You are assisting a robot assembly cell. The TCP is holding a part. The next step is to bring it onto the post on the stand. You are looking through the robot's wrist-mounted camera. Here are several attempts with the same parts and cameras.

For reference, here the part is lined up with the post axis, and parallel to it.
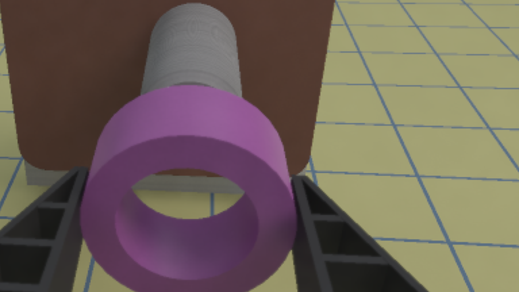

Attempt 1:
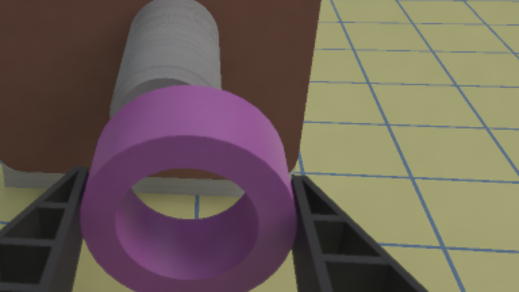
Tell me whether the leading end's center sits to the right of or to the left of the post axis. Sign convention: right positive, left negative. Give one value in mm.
5.6
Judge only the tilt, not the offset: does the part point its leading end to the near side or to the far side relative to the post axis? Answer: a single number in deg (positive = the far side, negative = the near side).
0
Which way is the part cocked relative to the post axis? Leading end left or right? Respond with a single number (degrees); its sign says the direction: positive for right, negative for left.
0
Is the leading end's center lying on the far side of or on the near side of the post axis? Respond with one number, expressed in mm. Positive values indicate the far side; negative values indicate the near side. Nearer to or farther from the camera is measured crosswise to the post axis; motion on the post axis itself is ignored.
4.8

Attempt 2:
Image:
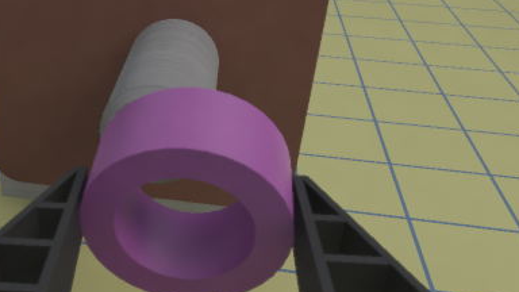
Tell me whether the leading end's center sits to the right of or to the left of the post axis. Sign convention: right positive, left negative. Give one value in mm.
9.2
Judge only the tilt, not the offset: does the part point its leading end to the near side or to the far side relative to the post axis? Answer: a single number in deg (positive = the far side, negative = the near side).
-8

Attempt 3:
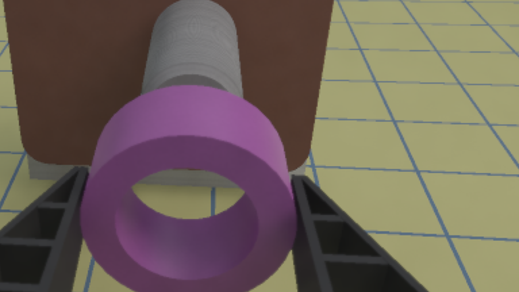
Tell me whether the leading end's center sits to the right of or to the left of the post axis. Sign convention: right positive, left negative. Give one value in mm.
0.0
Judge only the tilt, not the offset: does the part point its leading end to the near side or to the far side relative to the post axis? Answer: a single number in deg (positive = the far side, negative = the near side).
0
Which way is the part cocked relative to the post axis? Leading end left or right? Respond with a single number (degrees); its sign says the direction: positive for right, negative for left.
0
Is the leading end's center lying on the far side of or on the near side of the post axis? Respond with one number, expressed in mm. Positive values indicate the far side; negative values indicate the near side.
0.5

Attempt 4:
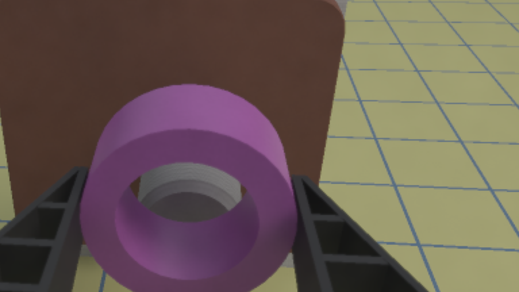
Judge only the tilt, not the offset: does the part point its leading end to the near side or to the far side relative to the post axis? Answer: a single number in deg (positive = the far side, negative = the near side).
3
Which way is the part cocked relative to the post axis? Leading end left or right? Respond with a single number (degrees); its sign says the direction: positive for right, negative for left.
0
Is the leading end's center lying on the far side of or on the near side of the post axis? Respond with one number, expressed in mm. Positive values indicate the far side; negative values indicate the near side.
-19.2

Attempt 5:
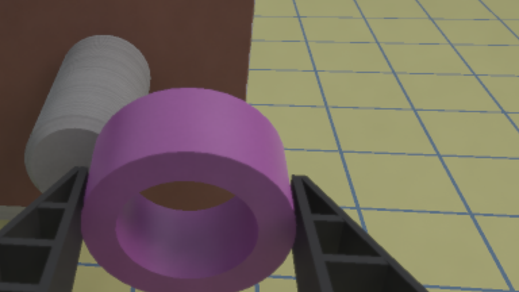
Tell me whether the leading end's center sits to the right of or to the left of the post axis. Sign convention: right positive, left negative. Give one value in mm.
22.7
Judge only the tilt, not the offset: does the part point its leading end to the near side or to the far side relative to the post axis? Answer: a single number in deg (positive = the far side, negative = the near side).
-7
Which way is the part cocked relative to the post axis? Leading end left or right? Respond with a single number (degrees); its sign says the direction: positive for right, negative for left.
-2
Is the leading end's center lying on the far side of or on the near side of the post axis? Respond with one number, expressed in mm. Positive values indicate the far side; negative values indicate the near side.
-7.4
